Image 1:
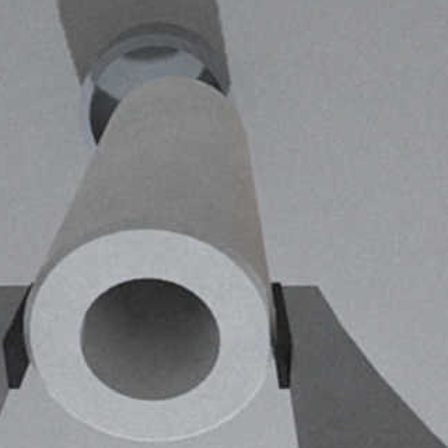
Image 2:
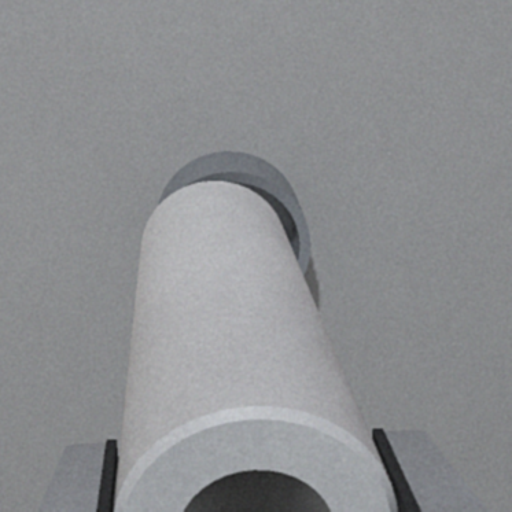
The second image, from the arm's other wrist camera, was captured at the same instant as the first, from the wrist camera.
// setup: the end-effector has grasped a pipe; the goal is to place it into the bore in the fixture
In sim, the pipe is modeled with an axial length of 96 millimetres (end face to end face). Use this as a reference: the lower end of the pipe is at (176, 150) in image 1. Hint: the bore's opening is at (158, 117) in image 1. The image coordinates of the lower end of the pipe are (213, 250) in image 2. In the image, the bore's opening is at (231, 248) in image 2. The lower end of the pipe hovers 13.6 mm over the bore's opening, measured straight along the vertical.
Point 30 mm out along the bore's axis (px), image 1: (154, 149)
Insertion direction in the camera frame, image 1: [-0.03, -0.47, 0.88]
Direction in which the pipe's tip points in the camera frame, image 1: [0.00, -0.47, 0.88]
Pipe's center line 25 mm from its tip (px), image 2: (220, 294)
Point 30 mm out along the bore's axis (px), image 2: (236, 296)
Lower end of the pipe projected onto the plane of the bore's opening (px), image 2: (212, 231)
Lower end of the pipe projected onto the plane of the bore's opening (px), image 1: (176, 135)

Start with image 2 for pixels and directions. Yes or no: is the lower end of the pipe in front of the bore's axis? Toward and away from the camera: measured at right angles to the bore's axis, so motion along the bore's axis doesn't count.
Yes

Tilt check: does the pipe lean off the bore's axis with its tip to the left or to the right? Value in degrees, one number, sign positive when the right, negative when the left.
-2

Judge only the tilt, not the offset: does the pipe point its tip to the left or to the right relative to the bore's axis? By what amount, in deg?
2 deg left

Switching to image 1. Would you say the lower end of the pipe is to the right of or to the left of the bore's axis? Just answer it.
Right
